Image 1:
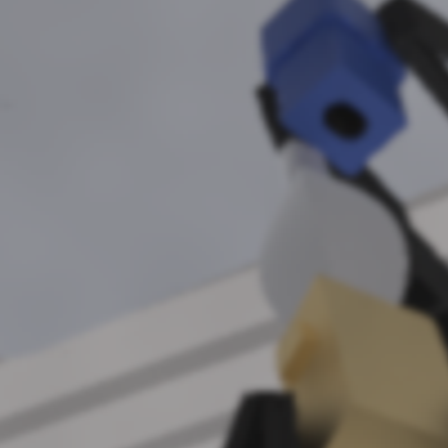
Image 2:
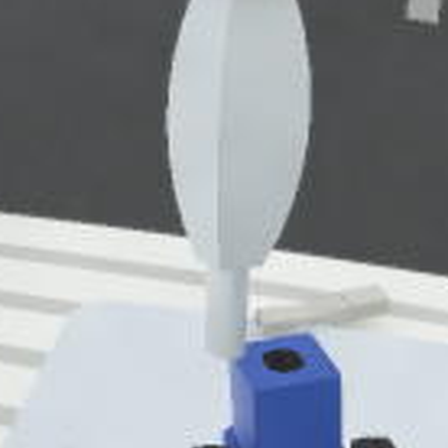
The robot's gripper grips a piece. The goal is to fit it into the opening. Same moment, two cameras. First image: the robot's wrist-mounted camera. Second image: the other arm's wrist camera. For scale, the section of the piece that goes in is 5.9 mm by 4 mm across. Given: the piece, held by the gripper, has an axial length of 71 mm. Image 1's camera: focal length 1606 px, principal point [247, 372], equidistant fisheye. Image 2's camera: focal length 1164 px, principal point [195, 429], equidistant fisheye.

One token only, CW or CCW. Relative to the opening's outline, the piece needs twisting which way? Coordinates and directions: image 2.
CW
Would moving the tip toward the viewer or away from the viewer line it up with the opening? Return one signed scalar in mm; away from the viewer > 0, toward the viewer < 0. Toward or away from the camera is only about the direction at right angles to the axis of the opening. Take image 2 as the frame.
0
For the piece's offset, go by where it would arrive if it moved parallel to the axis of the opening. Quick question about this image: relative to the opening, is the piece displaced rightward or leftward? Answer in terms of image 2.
It's displaced leftward.
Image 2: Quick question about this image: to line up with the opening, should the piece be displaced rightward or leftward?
It should be displaced rightward.
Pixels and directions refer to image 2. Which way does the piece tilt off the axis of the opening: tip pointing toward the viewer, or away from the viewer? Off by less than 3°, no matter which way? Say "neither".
Toward
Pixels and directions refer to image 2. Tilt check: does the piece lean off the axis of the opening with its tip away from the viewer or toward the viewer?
Toward
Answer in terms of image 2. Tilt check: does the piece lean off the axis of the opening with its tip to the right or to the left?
Left
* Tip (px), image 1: [301, 158]
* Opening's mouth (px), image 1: [345, 121]
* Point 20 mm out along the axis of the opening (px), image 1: [362, 209]
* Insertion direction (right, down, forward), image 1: [-0.05, -0.63, 0.77]
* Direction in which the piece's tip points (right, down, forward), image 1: [-0.08, -0.50, 0.86]
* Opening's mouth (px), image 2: [283, 360]
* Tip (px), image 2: [223, 351]
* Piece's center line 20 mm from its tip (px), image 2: [233, 187]
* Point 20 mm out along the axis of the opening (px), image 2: [276, 202]
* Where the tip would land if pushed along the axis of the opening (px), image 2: [224, 365]
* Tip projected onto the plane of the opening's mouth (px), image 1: [300, 151]
